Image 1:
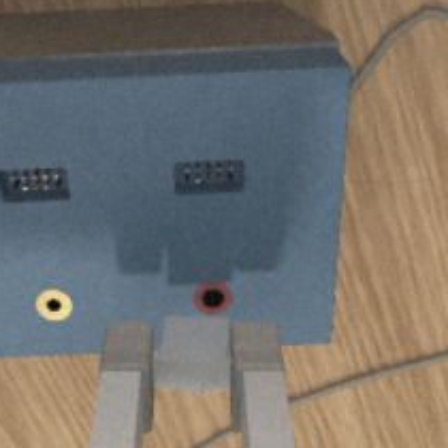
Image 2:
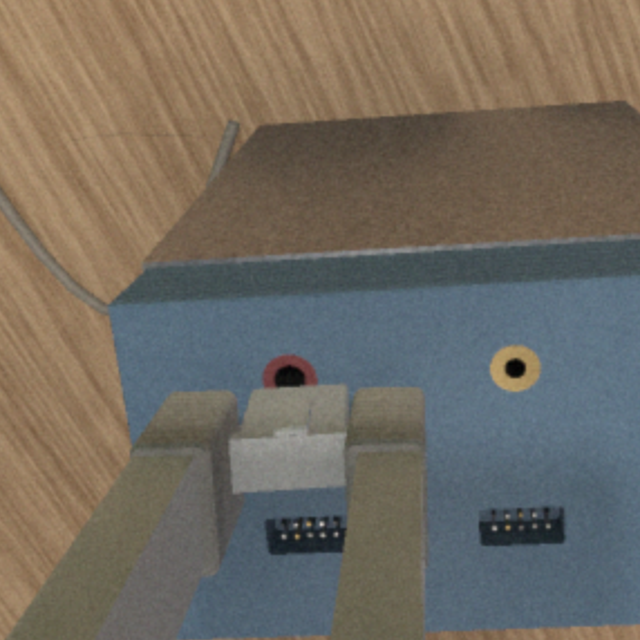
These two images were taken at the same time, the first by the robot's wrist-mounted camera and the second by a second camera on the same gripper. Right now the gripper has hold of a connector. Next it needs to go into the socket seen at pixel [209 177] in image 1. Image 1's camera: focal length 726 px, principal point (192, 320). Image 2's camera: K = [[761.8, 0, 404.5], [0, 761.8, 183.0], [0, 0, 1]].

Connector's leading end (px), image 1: (197, 328)
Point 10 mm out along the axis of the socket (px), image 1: (210, 194)
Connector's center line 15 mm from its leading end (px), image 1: (192, 369)
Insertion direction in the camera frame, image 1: [-0.02, -0.54, 0.84]
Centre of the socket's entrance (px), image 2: (308, 535)
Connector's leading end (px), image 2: (301, 407)
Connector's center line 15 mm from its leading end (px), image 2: (293, 454)
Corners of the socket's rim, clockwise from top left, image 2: (264, 518), (348, 515), (351, 551), (268, 555)
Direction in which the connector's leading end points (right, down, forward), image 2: [-0.06, -0.16, 0.99]
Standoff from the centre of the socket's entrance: 12 mm
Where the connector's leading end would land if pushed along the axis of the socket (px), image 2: (312, 372)
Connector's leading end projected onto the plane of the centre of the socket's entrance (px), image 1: (196, 302)

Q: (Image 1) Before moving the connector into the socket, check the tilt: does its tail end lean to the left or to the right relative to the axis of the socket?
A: Left

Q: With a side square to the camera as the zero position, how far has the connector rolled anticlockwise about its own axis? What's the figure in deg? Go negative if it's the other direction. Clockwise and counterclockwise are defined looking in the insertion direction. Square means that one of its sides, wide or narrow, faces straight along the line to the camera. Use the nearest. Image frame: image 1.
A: +6

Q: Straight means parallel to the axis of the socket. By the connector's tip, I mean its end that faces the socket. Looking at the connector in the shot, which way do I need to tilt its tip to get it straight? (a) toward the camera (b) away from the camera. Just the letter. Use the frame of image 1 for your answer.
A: b

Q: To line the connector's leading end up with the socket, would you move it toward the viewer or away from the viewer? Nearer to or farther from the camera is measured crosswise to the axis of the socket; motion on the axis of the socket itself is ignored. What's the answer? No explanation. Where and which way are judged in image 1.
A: Toward

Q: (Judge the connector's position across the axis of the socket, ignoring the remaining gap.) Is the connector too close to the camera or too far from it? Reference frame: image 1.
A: Too far

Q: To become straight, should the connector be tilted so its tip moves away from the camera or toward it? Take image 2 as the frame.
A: It should be tilted so its tip moves toward the camera.

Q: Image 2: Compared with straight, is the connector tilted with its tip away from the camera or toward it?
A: It's tilted with its tip away from the camera.

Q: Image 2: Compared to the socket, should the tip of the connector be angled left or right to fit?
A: Right.

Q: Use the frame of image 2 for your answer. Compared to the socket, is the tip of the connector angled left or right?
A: Left.
